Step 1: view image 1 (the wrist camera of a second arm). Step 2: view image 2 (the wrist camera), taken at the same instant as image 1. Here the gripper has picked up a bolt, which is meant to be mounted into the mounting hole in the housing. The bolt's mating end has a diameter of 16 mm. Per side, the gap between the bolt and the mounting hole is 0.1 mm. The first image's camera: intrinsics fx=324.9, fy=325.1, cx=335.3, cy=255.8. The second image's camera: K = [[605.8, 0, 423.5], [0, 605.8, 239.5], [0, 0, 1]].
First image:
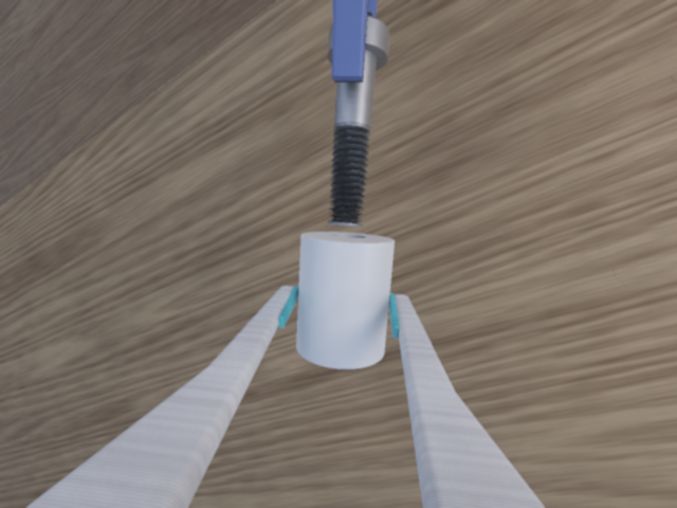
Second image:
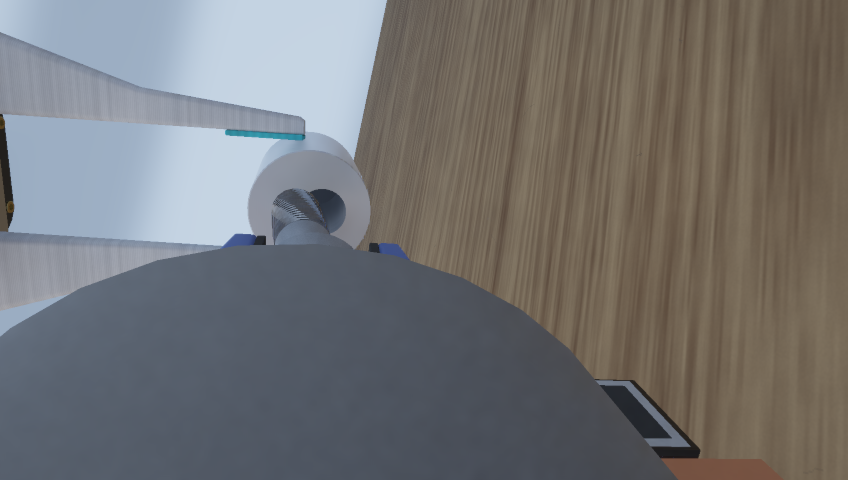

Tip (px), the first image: [344, 225]
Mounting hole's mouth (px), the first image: [348, 235]
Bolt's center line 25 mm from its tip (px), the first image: [349, 166]
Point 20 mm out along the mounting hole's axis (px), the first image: [351, 191]
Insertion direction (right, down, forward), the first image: [-0.06, 0.98, 0.17]
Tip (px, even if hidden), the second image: [295, 210]
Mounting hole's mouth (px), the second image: [322, 212]
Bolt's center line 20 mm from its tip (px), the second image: [299, 227]
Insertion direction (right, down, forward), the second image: [-0.19, -0.28, 0.94]
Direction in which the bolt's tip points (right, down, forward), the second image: [-0.25, -0.29, 0.92]
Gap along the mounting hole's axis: 5.3 mm
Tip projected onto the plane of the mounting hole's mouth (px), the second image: [295, 207]
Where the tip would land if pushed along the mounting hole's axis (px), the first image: [344, 237]
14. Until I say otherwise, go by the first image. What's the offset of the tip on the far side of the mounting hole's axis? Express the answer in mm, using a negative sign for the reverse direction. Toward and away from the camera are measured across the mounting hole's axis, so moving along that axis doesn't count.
-8.9
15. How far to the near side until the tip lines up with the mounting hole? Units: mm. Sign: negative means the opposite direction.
-8.9
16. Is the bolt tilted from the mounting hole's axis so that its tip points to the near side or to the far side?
Near side
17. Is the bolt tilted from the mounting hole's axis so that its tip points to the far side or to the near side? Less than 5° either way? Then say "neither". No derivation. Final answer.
neither
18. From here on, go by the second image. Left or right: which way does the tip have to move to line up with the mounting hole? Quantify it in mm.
8.8 mm right
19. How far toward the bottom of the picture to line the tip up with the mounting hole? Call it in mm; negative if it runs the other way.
+2.2
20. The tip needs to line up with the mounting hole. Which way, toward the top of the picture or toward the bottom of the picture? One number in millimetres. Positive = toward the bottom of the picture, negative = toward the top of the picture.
+2.2
